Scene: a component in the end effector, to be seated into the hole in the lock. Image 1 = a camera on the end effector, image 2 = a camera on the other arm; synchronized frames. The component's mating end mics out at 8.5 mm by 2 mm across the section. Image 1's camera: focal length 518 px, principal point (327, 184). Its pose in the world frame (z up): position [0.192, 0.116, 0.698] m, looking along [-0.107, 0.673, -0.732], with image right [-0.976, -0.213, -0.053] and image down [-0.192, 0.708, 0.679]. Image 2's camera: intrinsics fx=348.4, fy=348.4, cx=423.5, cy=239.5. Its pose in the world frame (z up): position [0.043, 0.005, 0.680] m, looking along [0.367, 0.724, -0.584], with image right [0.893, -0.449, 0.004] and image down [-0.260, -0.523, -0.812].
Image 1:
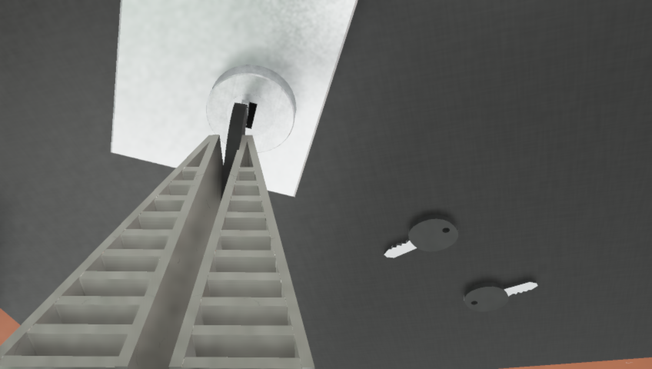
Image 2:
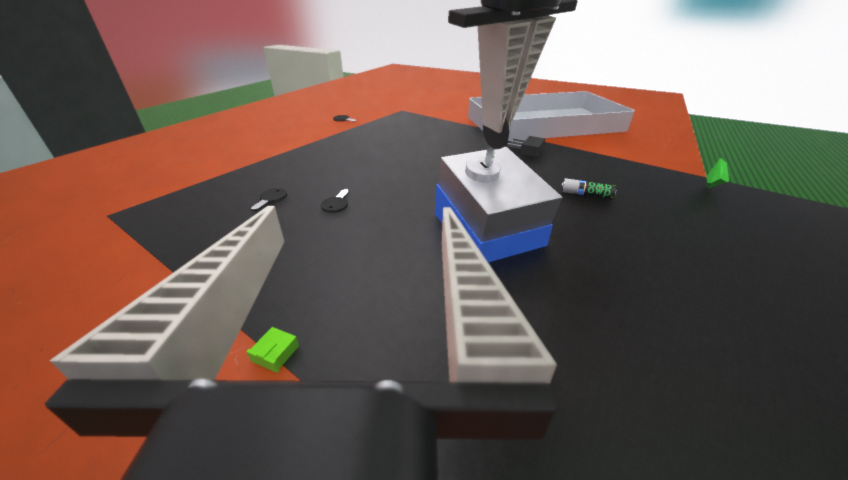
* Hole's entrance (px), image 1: (250, 115)
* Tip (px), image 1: (245, 104)
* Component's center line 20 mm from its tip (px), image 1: (239, 134)
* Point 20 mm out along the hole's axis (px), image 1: (240, 148)
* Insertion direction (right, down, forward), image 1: [0.01, -0.57, 0.82]
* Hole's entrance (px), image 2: (483, 165)
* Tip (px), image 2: (488, 166)
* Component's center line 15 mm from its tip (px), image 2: (491, 150)
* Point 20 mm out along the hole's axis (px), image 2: (488, 141)
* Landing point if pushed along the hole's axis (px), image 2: (488, 167)
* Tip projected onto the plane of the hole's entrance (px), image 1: (245, 103)

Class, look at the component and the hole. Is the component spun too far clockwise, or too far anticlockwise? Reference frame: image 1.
anticlockwise

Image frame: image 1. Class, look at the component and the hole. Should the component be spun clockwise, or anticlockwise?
clockwise

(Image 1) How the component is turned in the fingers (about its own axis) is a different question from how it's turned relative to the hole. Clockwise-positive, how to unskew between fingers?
-10°

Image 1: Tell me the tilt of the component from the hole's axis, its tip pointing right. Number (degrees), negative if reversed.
-2

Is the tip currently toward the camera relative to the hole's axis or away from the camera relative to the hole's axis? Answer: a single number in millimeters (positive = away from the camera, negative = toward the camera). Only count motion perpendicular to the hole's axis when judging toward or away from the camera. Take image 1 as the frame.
-3.5

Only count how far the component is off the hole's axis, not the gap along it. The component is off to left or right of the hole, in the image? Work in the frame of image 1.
Left

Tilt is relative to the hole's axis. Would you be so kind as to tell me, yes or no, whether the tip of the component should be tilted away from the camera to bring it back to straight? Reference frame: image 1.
No

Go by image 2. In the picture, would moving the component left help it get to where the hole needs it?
Yes

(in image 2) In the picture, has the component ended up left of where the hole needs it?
No
